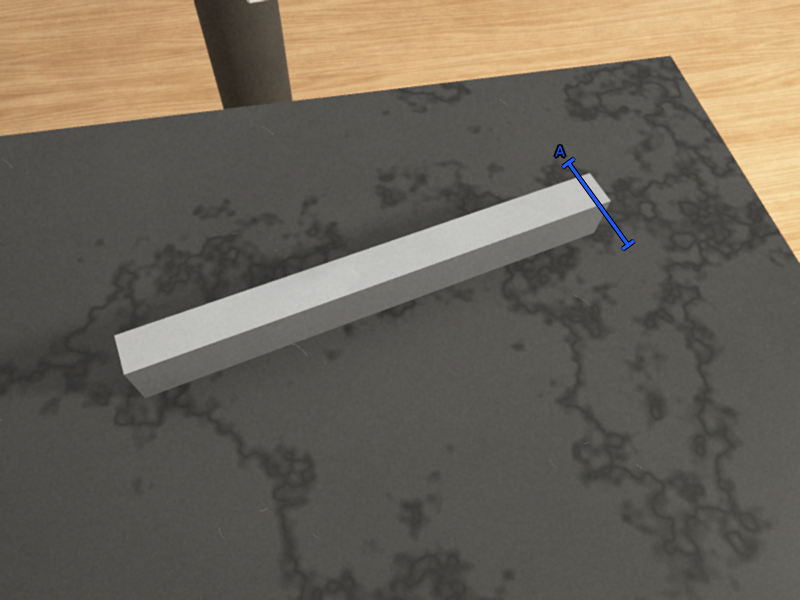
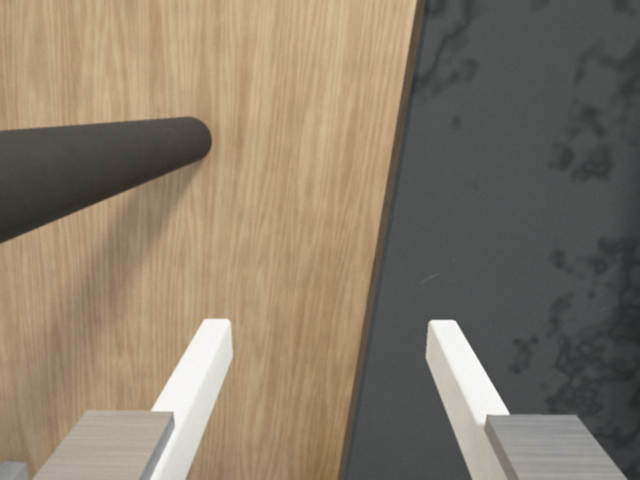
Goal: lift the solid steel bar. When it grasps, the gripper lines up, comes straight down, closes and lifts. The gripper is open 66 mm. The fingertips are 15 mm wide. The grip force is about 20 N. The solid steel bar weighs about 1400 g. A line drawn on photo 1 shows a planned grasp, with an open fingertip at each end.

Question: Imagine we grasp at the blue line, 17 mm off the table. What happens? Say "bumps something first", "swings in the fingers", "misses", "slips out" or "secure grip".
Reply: swings in the fingers
